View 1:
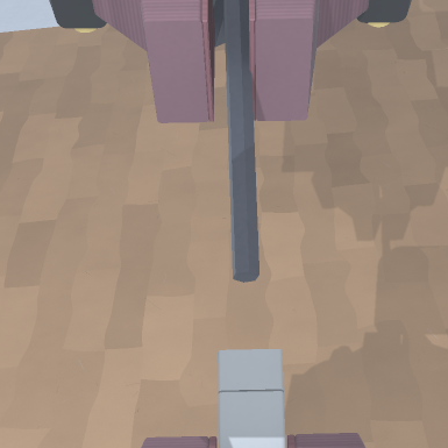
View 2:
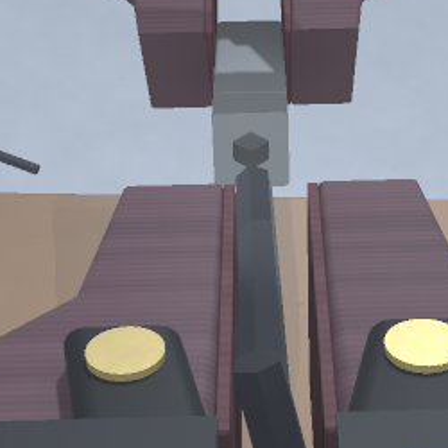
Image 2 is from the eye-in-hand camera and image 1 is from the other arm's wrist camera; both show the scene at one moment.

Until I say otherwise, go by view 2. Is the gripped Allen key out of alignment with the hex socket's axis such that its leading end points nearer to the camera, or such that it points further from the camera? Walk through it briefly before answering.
If it were straight, the gripped Allen key would be seen about 26° from end-on
It's seen about 16° from end-on
Its tail end leans 26 - 16 = 10° nearer to the camera, so its leading end points further from the camera
=> Further

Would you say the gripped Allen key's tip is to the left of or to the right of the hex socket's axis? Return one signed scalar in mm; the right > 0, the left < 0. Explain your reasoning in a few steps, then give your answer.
Leading end at [253, 181], hex socket at [250, 150]
Gap along the axis ≈ 11.5 mm
Pushed straight in, it lands at [253, 133]
Its miss has a component of 2.3 px to the right
Scale that way ≈ 9.58 px/mm
Offset = 2.3 / 9.58 = 0.2 mm
=> 0.2

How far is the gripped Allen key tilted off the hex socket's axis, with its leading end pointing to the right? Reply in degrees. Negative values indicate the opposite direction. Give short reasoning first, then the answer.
Leading end at [253, 181]
30 mm back along its center line: [258, 292]
If it were straight, that would be at [255, 352]
The difference has a component of 3.9 px to the right
At about 13.06 px/mm, that's 3.9 / 13.06 = 0.3 mm
Its tail end leans asin(0.3 / 30) = 1° that way, so its leading end points to the left
=> -1

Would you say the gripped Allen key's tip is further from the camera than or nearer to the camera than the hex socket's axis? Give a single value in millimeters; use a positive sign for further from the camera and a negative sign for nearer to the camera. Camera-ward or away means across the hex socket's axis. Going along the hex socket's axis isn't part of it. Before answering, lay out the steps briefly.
View 2: leading end at [253, 181], hex socket at [250, 150]
View 1: leading end at [246, 278], hex socket at [250, 364]
Let g be the gap along the axis, d the offset away from view 2's camera, and s the offset to the right in view 2
s ≈ 0.2 mm
In view 2 it looks 3.0 mm out along the axis: 0.42 g + 0.91 d = 3.0
In view 1 it looks 11.2 mm out along the axis: 0.9 g - 0.43 d - 0.01 s = 11.2
Solving: g = 11.5 mm, d = -2.0 mm
=> -2.0

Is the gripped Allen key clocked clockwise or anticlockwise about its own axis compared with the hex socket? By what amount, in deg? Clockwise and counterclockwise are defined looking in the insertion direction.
Anticlockwise, 12°

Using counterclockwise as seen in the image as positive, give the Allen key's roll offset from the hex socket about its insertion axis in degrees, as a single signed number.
12
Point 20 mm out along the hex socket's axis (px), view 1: [247, 231]
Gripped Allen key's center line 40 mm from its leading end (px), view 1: [236, 7]
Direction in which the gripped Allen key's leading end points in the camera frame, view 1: [0.03, 0.98, -0.22]
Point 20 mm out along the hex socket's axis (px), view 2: [251, 241]
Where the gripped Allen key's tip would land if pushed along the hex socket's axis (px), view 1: [247, 357]
